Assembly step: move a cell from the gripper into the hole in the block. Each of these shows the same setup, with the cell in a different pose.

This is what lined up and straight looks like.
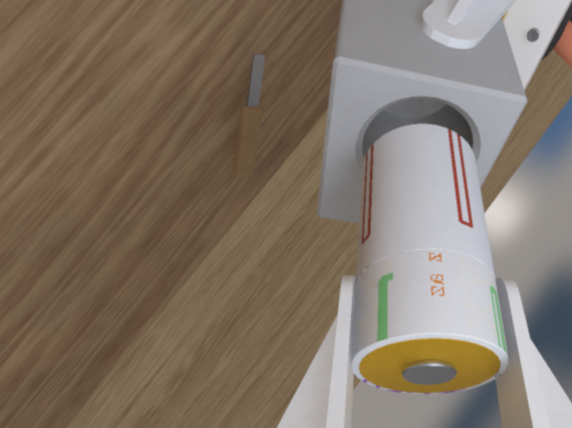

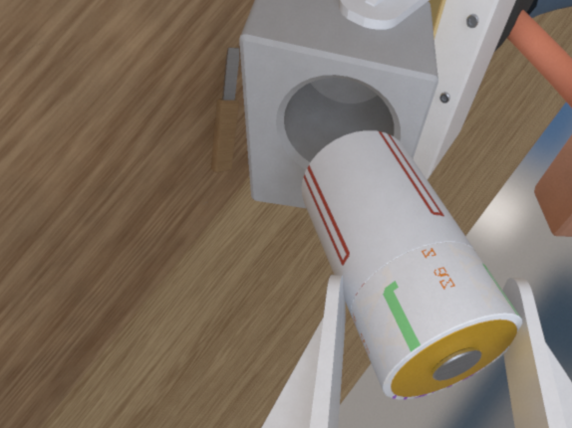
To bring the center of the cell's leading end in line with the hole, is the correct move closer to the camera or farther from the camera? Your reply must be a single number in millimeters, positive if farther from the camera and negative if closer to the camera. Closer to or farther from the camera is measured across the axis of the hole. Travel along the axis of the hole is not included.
-2.2
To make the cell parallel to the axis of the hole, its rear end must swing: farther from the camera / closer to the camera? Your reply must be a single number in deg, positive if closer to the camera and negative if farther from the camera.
-5
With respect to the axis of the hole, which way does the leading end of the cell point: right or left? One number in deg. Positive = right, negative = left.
-22
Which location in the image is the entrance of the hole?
x=339, y=134
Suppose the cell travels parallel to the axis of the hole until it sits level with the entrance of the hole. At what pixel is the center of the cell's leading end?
x=359, y=142

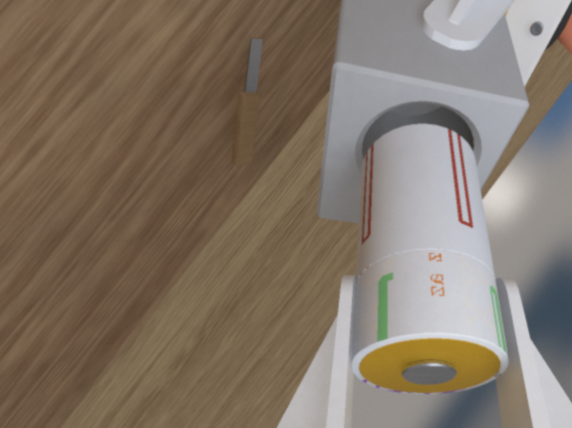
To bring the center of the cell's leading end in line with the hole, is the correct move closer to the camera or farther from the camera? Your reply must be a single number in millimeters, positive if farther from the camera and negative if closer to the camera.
0.1
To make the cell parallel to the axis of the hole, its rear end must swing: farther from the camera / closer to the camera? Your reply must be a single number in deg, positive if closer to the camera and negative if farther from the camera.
-2
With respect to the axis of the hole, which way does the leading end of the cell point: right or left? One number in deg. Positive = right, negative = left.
0
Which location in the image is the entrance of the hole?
x=417, y=156
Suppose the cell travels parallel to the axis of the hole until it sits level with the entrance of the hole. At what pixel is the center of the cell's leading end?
x=417, y=156

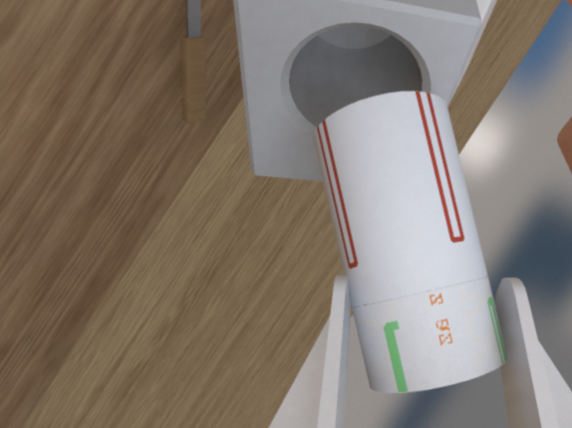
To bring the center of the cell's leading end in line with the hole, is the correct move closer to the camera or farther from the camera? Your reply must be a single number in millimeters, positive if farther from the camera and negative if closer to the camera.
0.2
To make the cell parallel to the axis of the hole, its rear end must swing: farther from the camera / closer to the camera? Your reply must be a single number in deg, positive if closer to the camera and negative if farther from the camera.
23
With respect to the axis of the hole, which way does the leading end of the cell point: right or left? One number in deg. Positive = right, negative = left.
-10
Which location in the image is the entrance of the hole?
x=356, y=95
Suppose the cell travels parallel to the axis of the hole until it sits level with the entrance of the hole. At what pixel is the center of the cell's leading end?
x=377, y=94

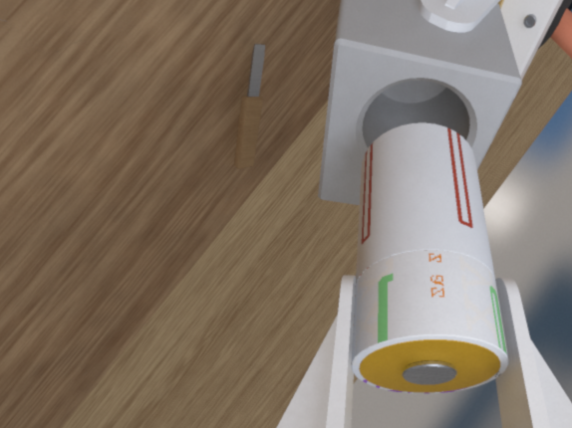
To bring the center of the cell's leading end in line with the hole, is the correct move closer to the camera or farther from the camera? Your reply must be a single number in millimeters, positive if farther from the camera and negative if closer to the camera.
0.0
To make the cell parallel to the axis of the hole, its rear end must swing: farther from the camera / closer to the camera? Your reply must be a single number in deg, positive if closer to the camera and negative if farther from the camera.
0
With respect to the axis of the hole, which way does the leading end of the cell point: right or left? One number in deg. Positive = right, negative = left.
0
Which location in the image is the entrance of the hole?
x=416, y=135
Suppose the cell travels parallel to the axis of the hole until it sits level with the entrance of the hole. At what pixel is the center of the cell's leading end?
x=416, y=134

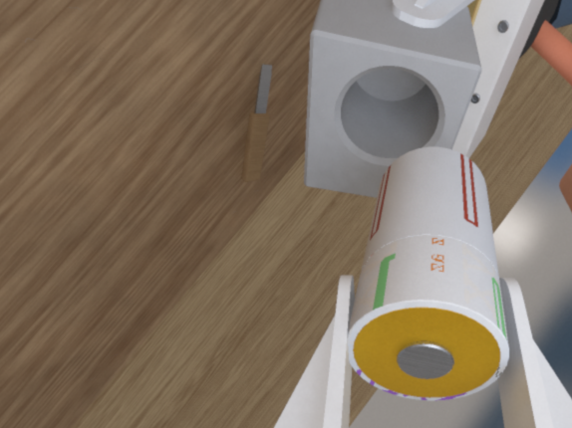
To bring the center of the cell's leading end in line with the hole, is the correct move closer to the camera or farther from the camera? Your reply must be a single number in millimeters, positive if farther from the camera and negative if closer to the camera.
-6.6
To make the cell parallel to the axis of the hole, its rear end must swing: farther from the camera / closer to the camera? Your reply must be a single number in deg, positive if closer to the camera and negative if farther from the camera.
-11
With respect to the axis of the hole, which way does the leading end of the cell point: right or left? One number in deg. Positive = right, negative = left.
4
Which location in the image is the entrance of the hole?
x=389, y=121
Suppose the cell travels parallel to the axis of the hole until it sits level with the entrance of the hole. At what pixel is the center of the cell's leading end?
x=428, y=136
